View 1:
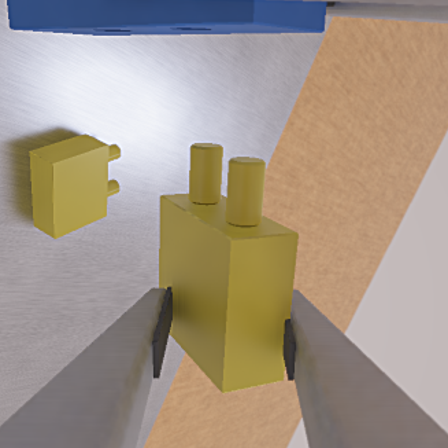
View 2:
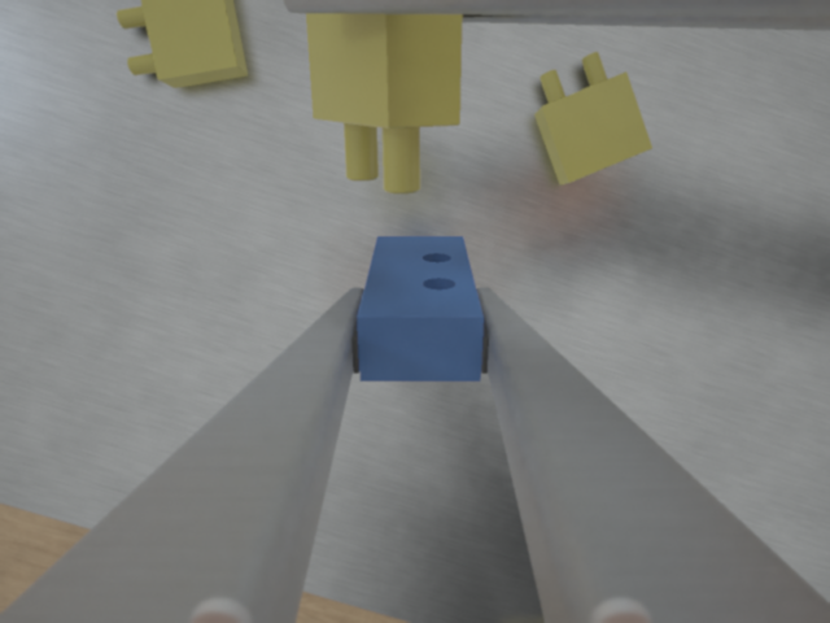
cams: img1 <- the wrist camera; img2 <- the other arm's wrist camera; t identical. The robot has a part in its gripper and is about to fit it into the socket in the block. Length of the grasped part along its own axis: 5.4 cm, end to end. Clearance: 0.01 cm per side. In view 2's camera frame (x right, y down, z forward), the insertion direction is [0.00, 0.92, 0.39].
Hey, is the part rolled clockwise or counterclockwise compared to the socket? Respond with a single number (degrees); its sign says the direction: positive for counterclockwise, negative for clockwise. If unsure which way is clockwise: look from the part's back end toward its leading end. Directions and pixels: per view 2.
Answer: 30.0

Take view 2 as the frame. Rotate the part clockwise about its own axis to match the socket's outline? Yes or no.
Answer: Yes

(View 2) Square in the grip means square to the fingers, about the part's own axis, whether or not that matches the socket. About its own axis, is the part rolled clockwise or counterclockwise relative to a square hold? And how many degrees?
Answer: 26.6 degrees clockwise

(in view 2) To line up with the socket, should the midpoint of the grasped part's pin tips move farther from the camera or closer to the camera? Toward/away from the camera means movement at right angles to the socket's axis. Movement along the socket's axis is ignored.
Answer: Farther

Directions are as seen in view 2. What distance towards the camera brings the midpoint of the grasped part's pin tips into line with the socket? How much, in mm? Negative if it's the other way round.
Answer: -11

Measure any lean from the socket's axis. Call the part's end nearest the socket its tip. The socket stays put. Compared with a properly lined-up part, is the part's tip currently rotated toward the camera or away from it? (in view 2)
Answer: The tip is rotated 2.0° toward the camera.

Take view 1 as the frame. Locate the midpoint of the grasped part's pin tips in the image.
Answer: (225, 151)

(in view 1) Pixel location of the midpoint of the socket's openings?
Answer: (150, 29)

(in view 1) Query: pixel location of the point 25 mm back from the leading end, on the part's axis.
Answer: (220, 249)

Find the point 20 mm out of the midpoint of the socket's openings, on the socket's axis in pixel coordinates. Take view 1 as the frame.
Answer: (151, 125)

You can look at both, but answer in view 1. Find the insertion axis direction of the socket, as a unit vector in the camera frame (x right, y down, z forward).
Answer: [0.02, -0.93, -0.37]

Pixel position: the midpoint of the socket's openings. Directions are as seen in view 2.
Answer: (437, 269)

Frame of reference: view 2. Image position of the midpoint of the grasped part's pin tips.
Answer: (381, 184)

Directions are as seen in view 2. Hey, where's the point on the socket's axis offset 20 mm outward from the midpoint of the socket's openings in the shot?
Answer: (438, 200)

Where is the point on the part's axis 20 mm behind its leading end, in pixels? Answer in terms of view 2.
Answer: (378, 99)

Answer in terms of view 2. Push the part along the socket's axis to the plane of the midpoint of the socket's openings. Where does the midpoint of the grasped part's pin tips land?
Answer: (383, 283)

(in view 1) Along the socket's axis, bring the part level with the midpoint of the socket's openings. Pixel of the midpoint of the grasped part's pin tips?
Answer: (228, 32)

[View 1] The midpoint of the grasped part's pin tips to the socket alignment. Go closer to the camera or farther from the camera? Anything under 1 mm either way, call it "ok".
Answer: Closer

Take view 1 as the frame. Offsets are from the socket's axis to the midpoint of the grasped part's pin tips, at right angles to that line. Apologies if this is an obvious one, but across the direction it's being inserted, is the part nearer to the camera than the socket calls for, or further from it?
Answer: further
